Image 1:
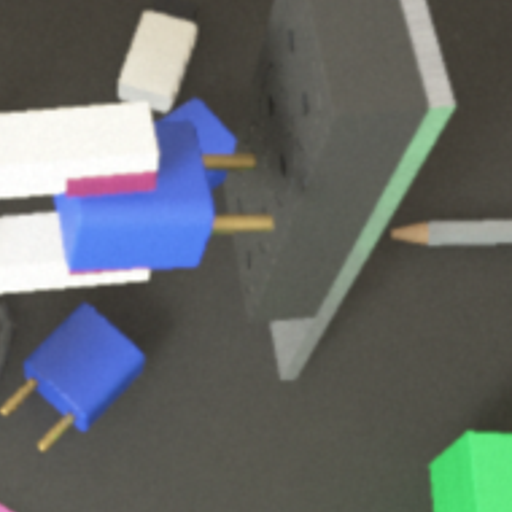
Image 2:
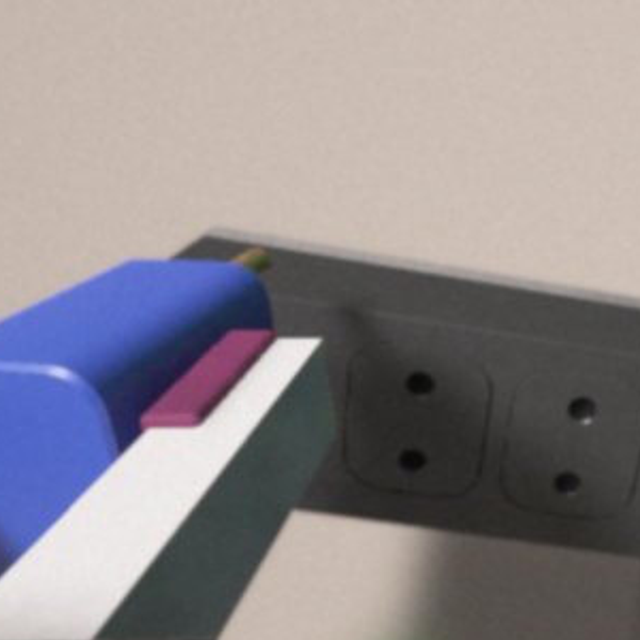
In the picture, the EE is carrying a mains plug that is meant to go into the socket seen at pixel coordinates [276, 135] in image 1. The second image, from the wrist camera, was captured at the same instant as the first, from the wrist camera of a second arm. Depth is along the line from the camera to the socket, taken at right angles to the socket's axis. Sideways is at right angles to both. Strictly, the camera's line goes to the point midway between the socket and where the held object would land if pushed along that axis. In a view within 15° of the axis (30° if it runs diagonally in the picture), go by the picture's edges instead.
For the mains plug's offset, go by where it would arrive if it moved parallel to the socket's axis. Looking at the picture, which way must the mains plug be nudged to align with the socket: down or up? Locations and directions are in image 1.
Up
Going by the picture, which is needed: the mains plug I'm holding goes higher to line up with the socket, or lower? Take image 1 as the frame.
higher
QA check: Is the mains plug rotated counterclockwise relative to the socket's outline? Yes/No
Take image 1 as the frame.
Yes
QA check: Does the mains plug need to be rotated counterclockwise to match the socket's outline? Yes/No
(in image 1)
No
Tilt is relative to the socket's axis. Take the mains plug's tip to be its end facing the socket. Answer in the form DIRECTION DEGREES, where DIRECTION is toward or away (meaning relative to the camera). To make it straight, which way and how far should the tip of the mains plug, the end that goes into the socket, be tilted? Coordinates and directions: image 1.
toward 7
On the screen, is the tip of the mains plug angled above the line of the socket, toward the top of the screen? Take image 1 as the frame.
No
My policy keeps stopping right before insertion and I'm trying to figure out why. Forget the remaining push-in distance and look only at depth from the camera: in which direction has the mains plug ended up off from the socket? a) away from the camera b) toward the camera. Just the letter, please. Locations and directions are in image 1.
b
